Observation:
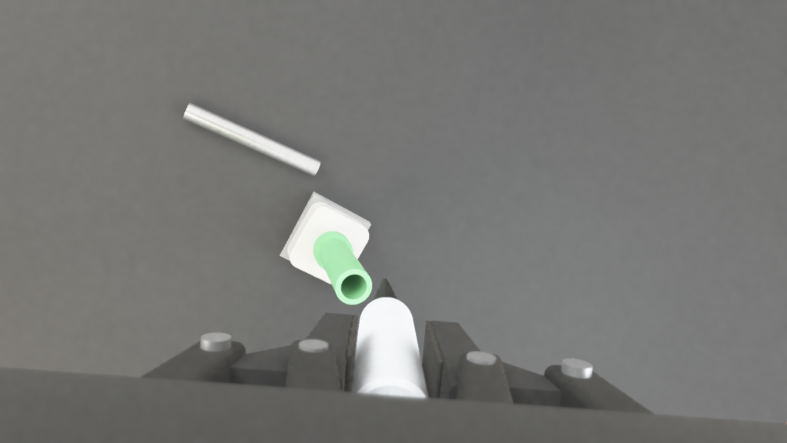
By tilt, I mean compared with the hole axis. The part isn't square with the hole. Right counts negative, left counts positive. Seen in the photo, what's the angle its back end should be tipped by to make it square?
-14°

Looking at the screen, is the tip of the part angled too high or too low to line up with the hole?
Too low

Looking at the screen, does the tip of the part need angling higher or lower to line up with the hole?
Higher

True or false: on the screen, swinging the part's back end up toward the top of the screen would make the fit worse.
True

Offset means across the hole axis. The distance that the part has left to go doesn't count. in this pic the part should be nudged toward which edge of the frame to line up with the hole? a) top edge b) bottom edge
b

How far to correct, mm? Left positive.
3.1 mm

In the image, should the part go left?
Yes
